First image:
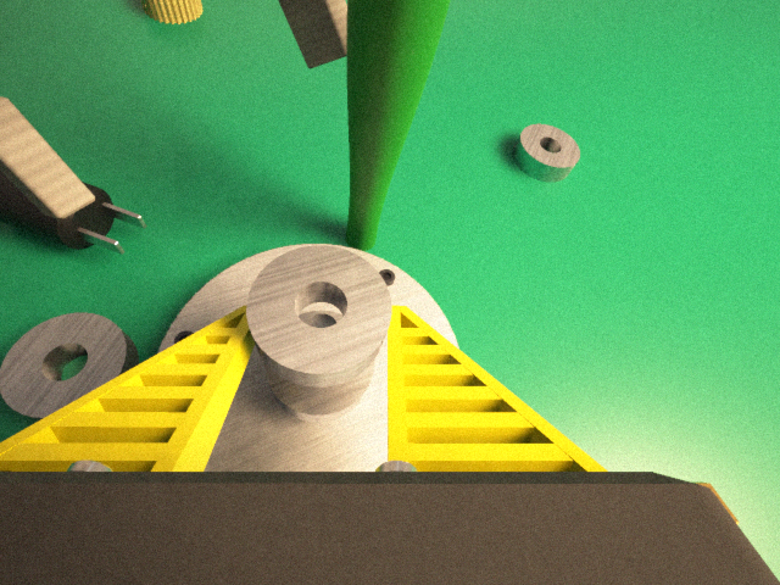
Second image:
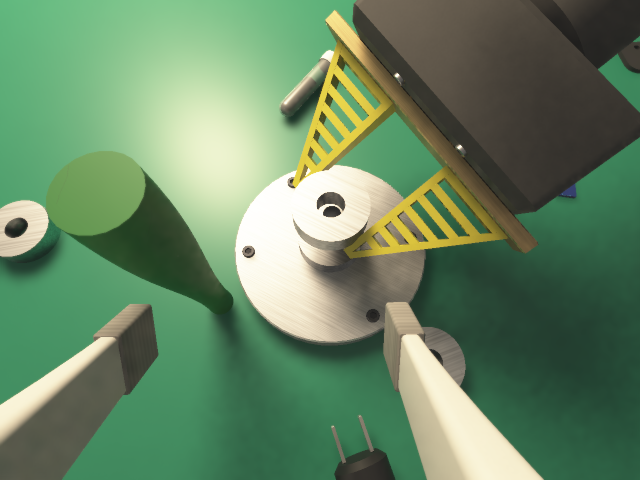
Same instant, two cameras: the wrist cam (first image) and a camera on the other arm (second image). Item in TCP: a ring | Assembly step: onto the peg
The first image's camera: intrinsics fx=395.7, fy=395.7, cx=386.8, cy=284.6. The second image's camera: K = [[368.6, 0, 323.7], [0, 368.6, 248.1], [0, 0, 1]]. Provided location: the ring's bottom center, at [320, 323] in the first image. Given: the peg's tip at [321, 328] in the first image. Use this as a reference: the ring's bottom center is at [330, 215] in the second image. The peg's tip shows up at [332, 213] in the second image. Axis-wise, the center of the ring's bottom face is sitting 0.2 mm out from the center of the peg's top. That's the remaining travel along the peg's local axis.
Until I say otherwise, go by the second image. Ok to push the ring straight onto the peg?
Yes. It's lined up and straight, so push it straight on.
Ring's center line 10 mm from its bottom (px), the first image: [321, 305]
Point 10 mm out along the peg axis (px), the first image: [322, 310]
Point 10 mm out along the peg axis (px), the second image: [332, 203]
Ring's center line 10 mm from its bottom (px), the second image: [330, 205]
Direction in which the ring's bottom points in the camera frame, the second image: [-0.01, 0.36, 0.93]
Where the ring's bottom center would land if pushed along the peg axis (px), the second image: [330, 216]
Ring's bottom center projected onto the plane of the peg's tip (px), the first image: [320, 323]

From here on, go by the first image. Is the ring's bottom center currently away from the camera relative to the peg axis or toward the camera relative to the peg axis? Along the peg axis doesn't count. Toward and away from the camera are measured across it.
Away

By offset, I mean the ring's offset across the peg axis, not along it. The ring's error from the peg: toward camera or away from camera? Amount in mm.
Away from camera, 1.3 mm.
